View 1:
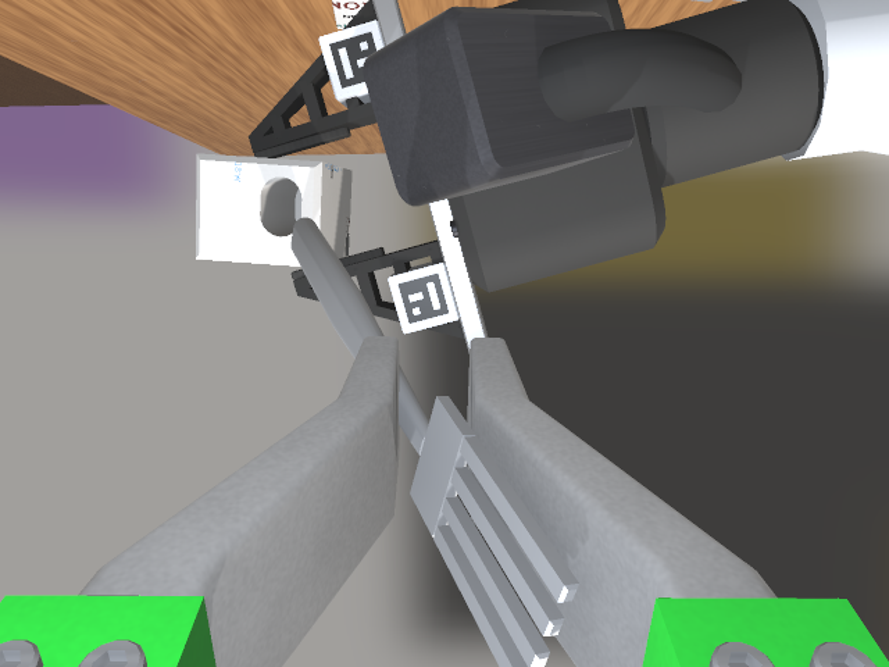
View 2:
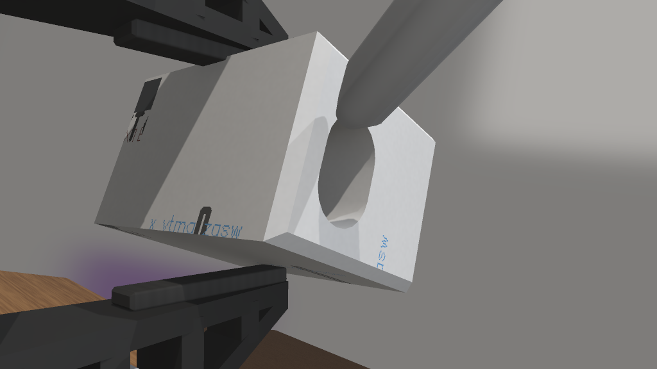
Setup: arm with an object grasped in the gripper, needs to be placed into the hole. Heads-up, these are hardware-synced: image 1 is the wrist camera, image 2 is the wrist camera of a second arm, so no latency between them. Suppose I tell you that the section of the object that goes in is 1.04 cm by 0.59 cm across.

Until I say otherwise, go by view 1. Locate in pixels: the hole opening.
(280, 207)

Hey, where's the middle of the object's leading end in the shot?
(300, 230)

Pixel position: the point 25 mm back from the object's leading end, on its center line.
(323, 269)

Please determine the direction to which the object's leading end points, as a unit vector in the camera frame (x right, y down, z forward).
[-0.38, -0.47, 0.80]

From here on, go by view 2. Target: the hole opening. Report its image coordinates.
(348, 171)

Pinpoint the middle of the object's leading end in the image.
(349, 109)

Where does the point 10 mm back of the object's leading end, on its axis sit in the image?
(394, 56)

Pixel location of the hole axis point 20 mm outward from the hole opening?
(498, 166)

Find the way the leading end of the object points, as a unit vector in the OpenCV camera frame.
[-0.45, 0.44, 0.78]

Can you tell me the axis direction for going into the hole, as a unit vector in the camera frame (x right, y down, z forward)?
[-0.77, 0.00, 0.64]

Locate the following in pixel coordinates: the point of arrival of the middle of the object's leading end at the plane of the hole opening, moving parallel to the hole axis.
(330, 111)

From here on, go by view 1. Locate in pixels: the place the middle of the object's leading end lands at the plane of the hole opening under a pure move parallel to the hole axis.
(303, 230)

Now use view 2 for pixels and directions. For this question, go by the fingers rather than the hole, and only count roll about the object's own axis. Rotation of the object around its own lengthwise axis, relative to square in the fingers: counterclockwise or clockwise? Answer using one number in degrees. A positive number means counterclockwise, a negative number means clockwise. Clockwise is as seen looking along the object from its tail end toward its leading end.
-14

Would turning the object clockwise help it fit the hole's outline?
No.

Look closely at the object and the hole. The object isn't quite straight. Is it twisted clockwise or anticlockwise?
clockwise

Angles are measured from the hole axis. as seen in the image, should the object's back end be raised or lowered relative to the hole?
it should be lowered.

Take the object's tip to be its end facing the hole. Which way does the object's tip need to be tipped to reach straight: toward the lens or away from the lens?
Toward the lens, by 17°.

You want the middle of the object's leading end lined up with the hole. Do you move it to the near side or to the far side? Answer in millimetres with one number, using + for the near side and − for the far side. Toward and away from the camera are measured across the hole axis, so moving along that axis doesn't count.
-2.9

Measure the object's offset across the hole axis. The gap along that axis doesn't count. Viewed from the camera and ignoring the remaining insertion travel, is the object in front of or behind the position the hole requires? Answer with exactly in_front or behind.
in_front

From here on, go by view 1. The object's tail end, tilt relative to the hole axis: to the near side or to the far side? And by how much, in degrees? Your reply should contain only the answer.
26 deg to the near side

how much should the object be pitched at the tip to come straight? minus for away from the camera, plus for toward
+26°

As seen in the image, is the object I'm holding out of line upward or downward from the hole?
downward

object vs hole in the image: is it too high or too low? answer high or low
low

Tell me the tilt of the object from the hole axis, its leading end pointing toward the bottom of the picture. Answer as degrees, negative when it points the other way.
-20

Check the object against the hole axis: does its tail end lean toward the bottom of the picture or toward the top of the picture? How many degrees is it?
20 deg down
